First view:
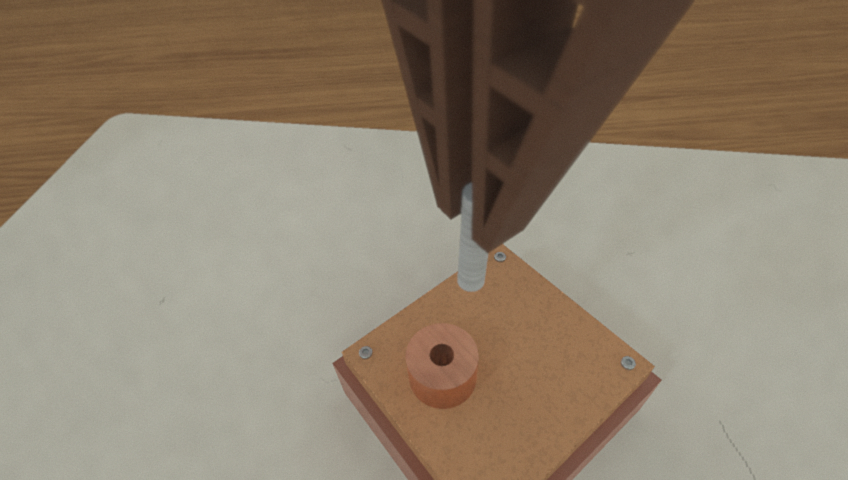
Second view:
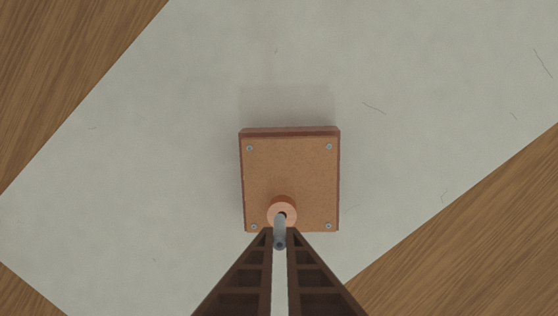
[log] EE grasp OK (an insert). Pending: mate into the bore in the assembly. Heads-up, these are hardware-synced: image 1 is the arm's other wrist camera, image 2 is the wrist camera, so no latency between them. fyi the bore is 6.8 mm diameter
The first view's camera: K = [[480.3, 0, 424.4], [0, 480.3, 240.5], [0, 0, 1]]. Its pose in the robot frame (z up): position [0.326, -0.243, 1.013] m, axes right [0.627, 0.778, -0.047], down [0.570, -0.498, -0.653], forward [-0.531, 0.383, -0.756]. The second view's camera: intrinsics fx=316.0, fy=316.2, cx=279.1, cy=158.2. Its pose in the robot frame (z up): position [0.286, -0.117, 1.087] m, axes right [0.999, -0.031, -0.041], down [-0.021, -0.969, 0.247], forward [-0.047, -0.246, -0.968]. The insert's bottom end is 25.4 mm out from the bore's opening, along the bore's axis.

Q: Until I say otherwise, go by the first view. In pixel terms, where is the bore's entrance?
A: [441, 354]
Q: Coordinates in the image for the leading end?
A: [470, 280]
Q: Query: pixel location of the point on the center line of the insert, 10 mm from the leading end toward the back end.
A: [473, 255]
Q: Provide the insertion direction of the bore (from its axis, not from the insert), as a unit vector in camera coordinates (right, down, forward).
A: [0.05, 0.65, 0.76]
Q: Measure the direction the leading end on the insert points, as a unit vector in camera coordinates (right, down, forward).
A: [0.02, 0.63, 0.78]
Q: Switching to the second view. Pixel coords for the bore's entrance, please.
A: [281, 215]
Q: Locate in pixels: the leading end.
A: [279, 218]
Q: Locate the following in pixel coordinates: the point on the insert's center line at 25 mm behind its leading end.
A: [279, 240]
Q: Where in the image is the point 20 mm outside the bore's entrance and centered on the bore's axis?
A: [280, 230]
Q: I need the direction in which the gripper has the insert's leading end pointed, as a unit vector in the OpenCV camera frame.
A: [0.00, -0.24, 0.97]
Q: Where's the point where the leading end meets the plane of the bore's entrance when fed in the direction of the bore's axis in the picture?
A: [281, 201]
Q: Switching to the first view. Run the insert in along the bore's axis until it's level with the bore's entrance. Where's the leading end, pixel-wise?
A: [468, 333]
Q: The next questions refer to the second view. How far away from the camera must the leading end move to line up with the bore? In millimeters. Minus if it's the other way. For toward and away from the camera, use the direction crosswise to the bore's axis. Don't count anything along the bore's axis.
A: 9.8
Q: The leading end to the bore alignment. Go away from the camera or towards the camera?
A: away
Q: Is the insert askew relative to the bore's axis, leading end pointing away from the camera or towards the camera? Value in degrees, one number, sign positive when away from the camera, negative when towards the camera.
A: 0.5
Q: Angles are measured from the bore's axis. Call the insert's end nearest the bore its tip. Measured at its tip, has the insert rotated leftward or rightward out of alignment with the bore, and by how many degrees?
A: Leftward, 2.3°
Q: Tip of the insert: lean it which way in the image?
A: Right
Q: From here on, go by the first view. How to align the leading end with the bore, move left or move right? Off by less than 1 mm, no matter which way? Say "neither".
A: left
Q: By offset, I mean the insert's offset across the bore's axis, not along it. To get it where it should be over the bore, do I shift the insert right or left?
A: left
